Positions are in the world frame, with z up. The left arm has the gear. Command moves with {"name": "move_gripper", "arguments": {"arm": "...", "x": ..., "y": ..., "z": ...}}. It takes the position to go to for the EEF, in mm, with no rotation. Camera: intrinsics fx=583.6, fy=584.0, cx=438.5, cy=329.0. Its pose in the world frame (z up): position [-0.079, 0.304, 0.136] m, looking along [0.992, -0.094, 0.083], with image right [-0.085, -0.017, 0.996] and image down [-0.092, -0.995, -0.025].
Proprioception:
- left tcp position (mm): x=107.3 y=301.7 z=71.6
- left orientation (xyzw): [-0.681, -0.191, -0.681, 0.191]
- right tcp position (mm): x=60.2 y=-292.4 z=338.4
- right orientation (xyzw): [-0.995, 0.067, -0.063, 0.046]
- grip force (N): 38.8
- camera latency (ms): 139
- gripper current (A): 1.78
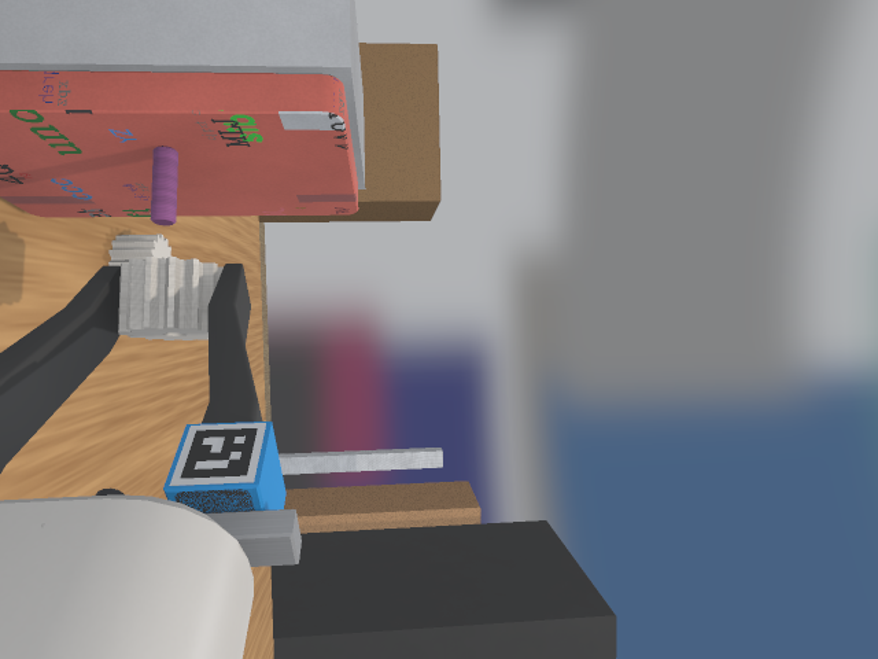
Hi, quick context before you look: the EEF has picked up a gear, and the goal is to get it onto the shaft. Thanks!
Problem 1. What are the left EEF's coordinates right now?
x=107.3 y=301.7 z=71.6
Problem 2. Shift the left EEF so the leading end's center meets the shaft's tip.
{"name": "move_gripper", "arguments": {"arm": "left", "x": 99.1, "y": 315.1, "z": 71.4}}
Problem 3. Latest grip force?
38.8 N
